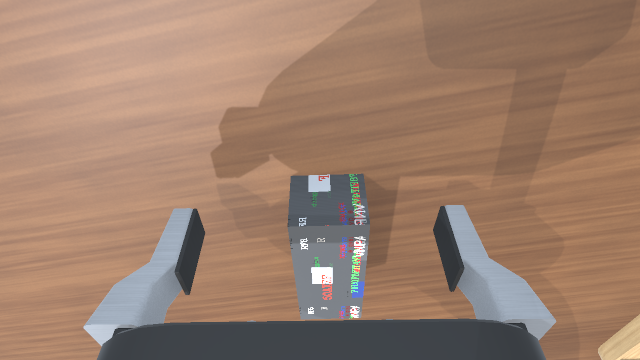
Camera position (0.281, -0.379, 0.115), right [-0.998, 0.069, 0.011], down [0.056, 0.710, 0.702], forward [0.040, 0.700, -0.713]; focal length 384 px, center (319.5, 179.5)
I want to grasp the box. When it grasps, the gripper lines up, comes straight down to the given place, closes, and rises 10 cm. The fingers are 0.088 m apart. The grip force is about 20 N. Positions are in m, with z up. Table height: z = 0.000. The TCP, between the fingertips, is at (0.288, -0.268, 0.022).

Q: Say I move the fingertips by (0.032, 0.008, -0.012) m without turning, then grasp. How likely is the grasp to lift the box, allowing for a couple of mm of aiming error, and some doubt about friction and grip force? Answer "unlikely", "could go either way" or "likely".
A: unlikely
